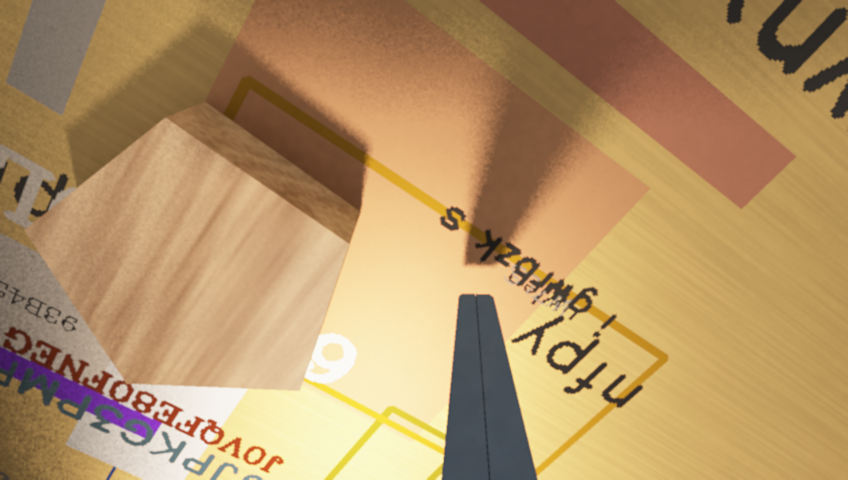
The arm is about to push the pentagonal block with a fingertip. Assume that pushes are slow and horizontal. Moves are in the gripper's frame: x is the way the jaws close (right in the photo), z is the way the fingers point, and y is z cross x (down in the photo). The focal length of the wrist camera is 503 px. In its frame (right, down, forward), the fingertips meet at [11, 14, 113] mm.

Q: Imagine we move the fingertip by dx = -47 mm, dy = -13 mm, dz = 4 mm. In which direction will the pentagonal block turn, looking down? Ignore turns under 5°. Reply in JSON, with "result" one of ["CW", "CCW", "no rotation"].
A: {"result": "CCW"}

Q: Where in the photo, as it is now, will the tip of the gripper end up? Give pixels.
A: [257, 241]

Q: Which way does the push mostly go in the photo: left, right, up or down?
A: left

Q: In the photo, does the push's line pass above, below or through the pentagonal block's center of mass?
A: Above it

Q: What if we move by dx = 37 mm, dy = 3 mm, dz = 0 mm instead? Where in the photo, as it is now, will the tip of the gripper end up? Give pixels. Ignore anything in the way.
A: [635, 312]
